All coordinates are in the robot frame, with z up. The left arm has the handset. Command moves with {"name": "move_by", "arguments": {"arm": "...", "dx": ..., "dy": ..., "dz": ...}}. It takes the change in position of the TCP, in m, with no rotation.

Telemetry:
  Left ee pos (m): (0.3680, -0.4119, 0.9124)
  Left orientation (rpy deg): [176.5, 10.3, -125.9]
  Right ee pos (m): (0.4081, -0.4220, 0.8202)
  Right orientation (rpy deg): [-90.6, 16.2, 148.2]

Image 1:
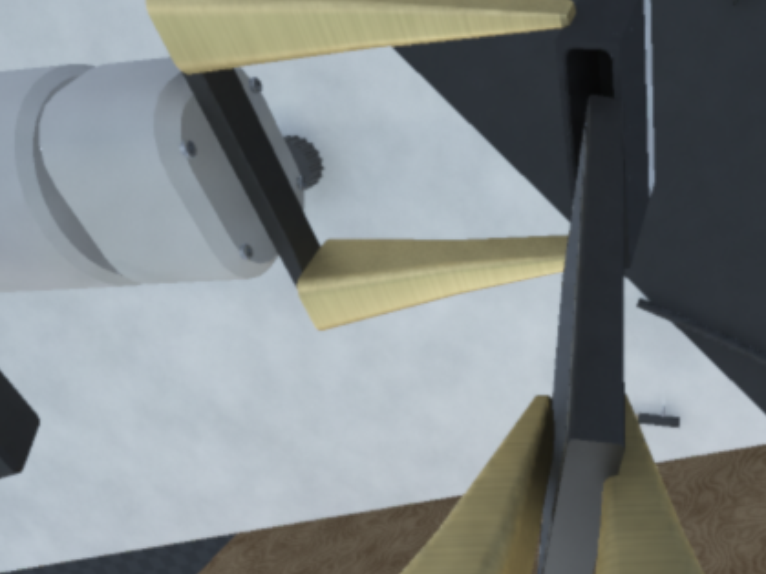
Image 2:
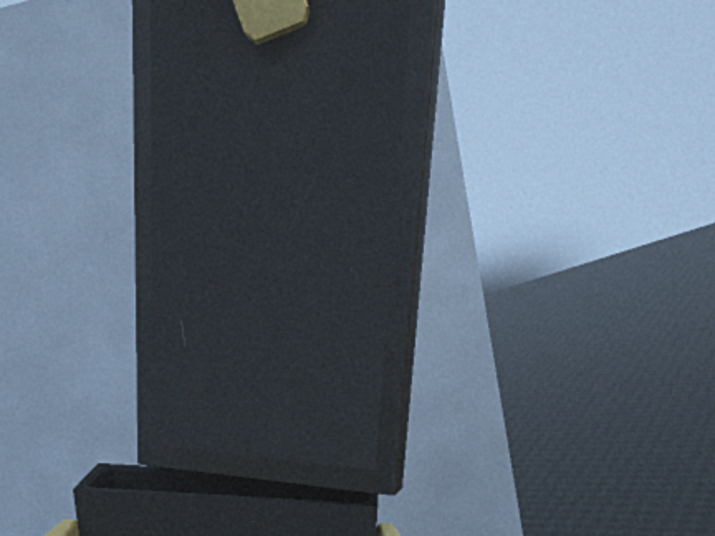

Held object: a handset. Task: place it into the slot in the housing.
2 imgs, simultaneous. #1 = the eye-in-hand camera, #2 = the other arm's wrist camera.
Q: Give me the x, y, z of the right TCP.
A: (0.4081, -0.4220, 0.8202)
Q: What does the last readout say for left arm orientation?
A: [176.5, 10.3, -125.9]
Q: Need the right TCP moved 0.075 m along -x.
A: {"name": "move_by", "arguments": {"arm": "right", "dx": -0.0750, "dy": 0.0000, "dz": 0.0000}}
